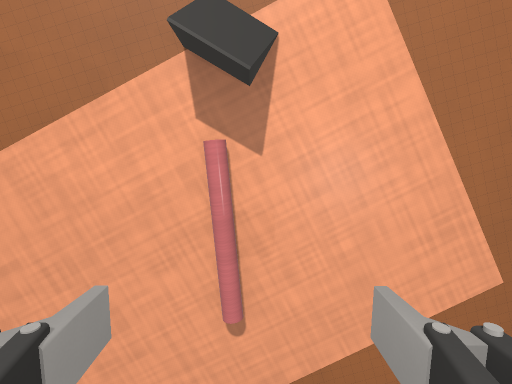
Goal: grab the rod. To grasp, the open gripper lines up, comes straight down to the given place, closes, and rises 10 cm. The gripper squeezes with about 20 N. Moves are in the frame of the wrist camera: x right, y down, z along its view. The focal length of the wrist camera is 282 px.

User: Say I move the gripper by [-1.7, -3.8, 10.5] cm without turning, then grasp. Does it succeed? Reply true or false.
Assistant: true

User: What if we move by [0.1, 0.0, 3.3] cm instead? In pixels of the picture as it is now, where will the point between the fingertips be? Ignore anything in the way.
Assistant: [246, 284]

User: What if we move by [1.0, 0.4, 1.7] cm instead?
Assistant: [265, 305]

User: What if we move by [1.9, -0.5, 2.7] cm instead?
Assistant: [282, 278]

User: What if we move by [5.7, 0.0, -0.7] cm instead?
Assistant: [393, 319]
